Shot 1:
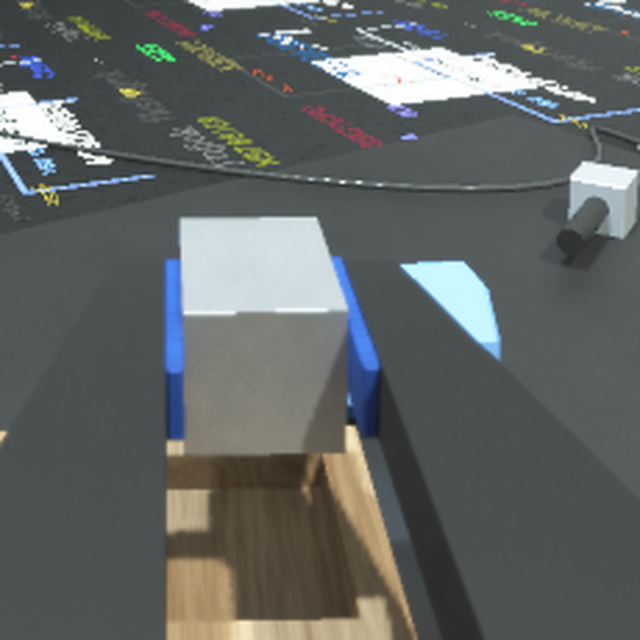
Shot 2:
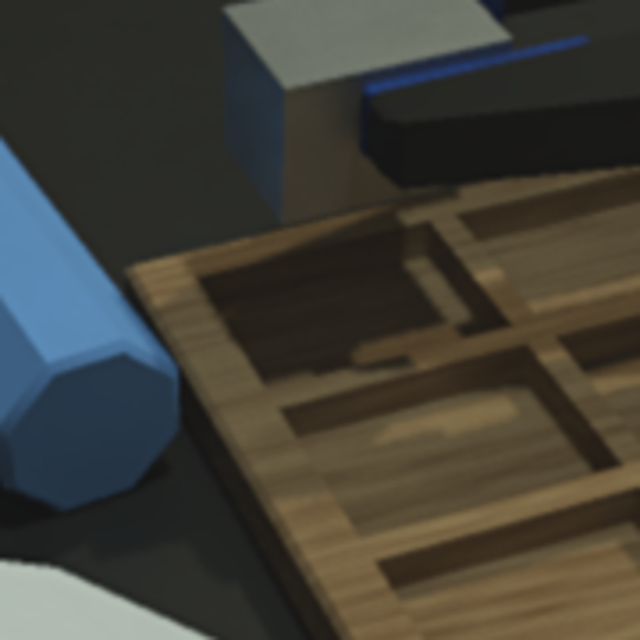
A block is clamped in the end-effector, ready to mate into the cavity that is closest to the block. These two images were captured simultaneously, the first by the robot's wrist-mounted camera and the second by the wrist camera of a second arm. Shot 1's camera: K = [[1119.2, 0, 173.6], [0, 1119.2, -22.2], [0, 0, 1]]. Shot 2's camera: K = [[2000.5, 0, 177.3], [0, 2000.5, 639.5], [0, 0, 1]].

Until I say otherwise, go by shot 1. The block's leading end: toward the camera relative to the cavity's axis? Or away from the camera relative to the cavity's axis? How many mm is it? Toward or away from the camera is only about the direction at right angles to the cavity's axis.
toward, 0.7 mm
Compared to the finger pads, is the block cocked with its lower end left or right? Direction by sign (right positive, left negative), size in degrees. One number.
0
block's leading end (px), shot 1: (256, 391)
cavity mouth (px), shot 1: (246, 528)
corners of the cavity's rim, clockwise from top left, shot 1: (155, 455), (322, 452), (360, 619), (152, 622)
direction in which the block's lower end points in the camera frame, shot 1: [0.01, 0.98, 0.18]
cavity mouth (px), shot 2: (351, 301)
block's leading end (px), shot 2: (359, 158)
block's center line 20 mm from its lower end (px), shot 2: (365, 31)
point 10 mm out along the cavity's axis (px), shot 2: (354, 246)
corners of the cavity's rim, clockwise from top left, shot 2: (195, 277), (429, 220), (513, 326), (266, 389)
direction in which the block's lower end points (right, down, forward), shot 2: [0.02, 0.69, 0.72]
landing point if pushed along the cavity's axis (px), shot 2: (352, 294)
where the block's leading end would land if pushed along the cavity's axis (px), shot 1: (256, 531)
